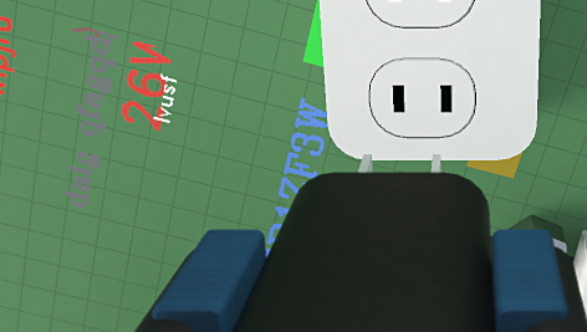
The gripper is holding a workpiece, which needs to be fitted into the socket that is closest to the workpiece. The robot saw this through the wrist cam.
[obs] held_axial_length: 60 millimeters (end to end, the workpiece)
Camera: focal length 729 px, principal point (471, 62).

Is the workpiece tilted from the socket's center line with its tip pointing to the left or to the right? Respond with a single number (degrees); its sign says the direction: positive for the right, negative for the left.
0

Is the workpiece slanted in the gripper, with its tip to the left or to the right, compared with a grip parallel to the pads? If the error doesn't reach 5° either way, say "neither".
neither

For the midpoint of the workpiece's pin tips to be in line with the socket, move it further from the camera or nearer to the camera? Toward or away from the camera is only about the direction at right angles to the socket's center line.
further

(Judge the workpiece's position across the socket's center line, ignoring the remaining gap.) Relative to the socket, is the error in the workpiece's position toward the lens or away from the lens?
Toward the lens

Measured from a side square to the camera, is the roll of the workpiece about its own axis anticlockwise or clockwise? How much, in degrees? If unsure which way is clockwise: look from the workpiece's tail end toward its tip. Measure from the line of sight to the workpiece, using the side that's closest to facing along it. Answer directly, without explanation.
anticlockwise, 12°

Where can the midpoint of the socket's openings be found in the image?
(422, 98)

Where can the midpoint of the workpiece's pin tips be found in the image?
(403, 168)

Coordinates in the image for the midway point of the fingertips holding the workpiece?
(380, 281)

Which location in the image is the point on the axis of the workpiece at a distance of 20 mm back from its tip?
(391, 226)

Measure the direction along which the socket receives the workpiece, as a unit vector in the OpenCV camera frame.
[0.00, -0.32, 0.95]

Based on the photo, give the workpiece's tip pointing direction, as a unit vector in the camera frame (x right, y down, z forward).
[0.00, -0.32, 0.95]

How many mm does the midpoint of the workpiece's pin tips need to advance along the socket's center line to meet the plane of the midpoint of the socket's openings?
59.6 mm

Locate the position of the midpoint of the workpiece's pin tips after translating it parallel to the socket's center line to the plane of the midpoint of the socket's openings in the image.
(423, 65)

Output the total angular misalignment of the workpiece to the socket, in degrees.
0°
